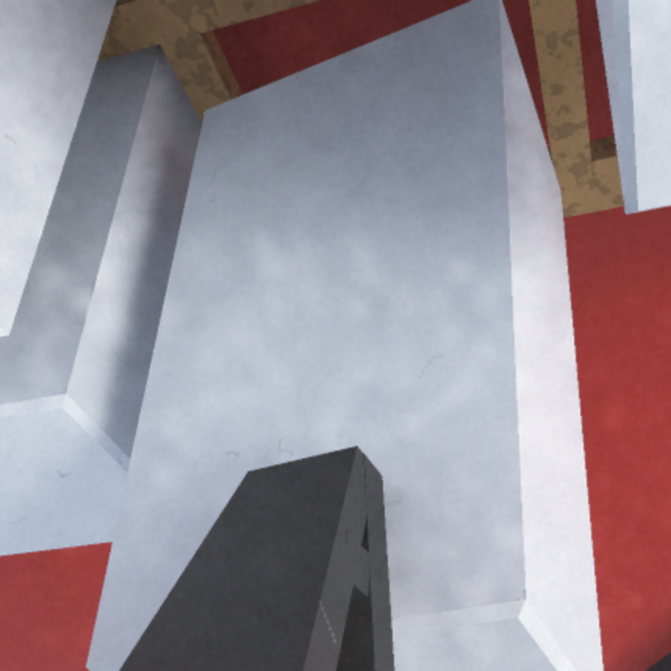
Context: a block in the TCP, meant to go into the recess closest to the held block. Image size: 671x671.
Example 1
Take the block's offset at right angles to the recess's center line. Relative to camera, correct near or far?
Far
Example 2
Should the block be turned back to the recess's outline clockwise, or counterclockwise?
clockwise
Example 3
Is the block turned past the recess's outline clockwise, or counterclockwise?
counterclockwise
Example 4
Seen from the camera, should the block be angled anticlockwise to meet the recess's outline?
No
